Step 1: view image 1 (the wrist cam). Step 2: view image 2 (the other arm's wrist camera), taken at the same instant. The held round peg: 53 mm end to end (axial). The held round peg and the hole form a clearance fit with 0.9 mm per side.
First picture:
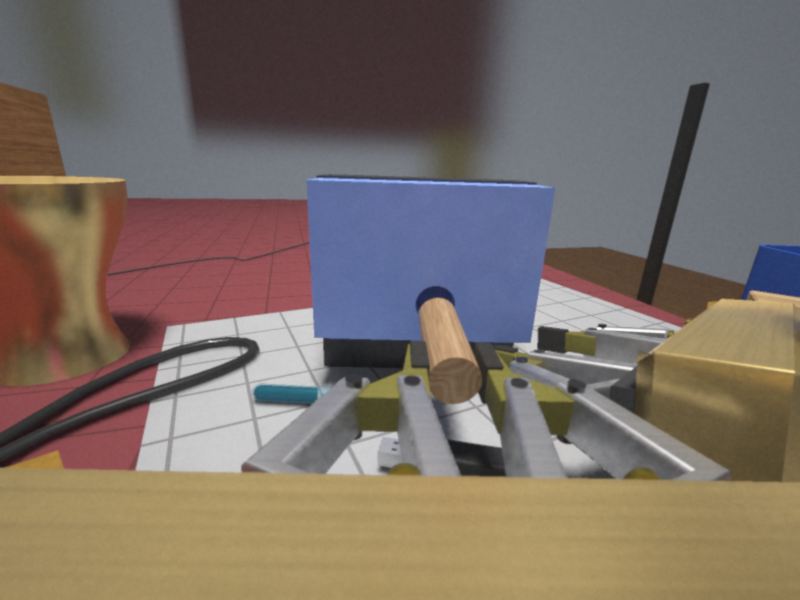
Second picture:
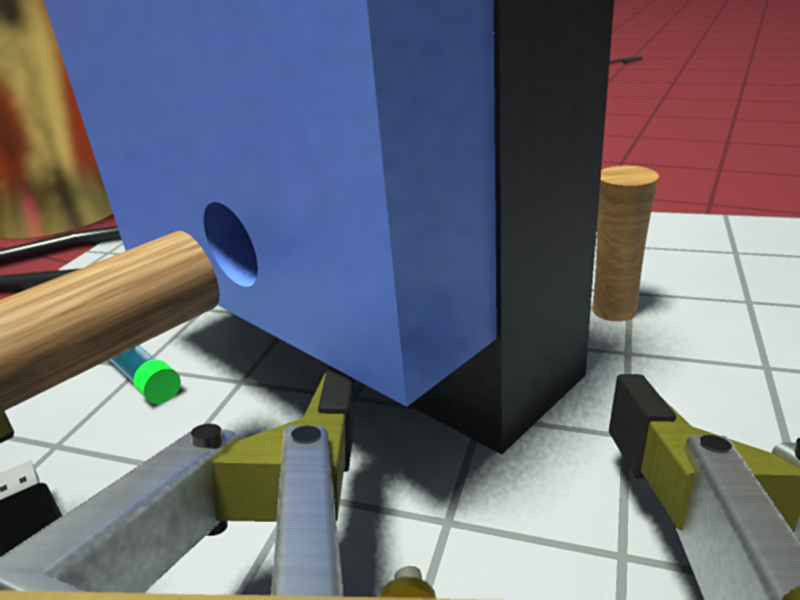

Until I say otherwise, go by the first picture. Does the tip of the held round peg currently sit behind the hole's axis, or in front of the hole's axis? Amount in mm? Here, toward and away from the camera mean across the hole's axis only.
Behind, 1.9 mm
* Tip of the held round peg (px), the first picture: [437, 315]
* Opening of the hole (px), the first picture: [435, 304]
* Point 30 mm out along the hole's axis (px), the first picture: [442, 331]
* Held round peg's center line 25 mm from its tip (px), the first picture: [444, 340]
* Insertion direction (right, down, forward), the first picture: [-0.01, -0.33, 0.94]
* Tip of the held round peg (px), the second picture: [194, 270]
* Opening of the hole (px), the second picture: [229, 245]
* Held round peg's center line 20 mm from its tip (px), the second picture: [94, 314]
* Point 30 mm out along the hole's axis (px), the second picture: [82, 308]
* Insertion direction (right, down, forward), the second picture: [0.68, -0.41, 0.60]
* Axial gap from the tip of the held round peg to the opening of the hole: 8.7 mm
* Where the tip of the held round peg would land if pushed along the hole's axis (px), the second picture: [232, 253]
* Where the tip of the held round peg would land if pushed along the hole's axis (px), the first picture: [435, 308]

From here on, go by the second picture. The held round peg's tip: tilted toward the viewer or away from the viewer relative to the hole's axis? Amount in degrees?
0.0°
